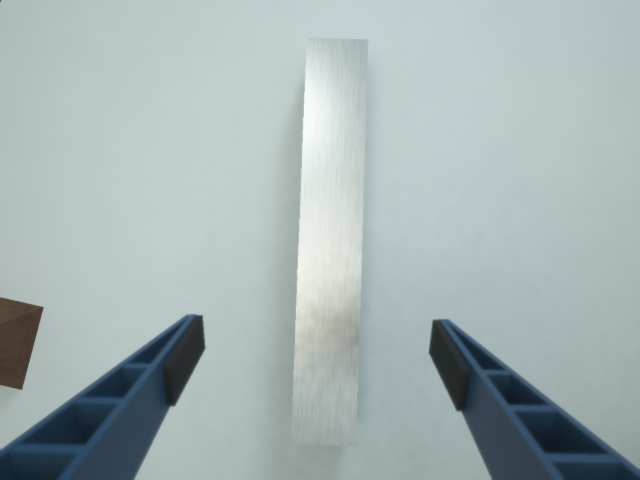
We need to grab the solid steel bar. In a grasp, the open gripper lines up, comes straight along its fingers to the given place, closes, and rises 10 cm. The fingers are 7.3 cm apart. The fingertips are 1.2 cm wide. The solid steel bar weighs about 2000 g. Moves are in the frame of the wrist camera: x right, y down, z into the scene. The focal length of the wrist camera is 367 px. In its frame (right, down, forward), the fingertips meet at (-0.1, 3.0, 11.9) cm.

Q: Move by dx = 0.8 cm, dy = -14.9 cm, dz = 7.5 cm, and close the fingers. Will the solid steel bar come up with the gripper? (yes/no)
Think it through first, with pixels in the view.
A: Open fingertips: (263, 14) and (401, 17)
Their height above the table: 5.3 cm
Way in: clear.
Between the pads: nothing. They close 2.3 cm short of it.
Answer: no
